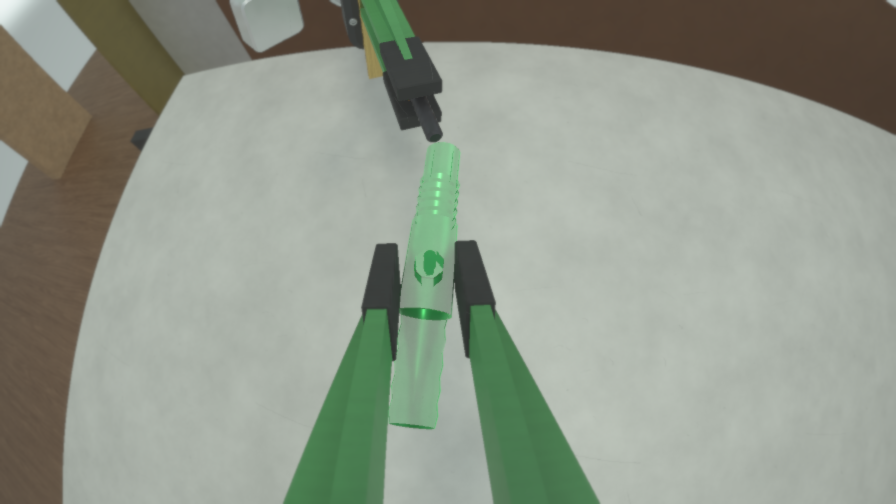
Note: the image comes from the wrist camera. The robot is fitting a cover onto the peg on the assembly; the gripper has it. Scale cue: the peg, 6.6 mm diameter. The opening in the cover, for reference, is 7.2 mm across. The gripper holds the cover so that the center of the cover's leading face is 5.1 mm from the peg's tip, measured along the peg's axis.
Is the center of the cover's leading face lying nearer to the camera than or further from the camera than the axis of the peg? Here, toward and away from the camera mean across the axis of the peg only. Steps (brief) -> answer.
Leading end at (443, 151), peg at (435, 138)
Gap along the axis ≈ 5.1 mm
Pushed straight on, it lands at (439, 142)
Its miss has a component of 5.2 px further from the camera
Scale that way ≈ 1.73 px/mm
Offset = 5.2 / 1.73 = 3.0 mm
So: further
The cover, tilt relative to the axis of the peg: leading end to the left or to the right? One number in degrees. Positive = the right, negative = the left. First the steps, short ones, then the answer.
Leading end at (443, 151)
50 mm back along its center line: (428, 281)
If it were straight, that would be at (492, 269)
The difference has a component of 64.8 px to the left
At about 3.2 px/mm, that's 64.8 / 3.2 = 20.2 mm
Its back end leans asin(20.2 / 50) = 24° that way, so its leading end points to the right
So: 24
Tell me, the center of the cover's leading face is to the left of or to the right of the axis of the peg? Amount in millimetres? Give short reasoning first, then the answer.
Leading end at (443, 151), peg at (435, 138)
Gap along the axis ≈ 5.1 mm
Pushed straight on, it lands at (439, 142)
Its miss has a component of 2.2 px to the right
Scale that way ≈ 2.67 px/mm
Offset = 2.2 / 2.67 = 0.8 mm
So: 0.8 mm right
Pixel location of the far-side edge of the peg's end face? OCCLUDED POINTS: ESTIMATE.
(437, 141)
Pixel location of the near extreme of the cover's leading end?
(439, 141)
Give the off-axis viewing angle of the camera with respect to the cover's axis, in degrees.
54
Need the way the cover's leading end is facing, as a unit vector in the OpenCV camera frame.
[0.10, -0.93, 0.37]
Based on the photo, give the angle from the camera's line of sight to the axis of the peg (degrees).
49
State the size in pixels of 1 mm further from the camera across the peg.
1.8
